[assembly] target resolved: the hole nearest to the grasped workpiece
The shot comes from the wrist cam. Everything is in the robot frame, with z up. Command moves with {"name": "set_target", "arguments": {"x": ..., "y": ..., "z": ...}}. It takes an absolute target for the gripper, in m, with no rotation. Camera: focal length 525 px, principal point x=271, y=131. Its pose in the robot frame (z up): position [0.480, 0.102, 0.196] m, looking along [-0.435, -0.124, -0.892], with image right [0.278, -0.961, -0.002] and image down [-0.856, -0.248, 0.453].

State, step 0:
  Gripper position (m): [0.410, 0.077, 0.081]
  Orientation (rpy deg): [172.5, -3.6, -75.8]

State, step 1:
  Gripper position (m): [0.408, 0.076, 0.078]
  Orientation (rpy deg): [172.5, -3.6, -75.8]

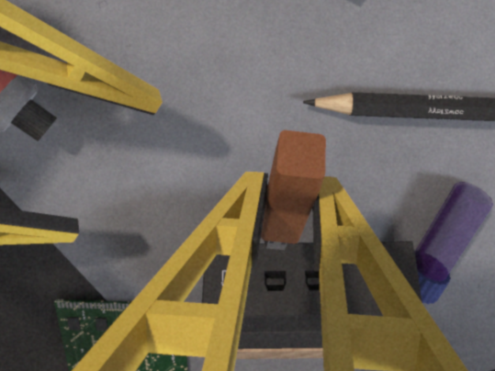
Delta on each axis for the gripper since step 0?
[-0.002, -0.001, -0.003]

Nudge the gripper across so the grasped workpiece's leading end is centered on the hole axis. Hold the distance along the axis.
{"name": "set_target", "arguments": {"x": 0.407, "y": 0.077, "z": 0.079}}

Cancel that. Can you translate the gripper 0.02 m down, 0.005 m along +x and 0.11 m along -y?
{"name": "set_target", "arguments": {"x": 0.413, "y": -0.034, "z": 0.058}}
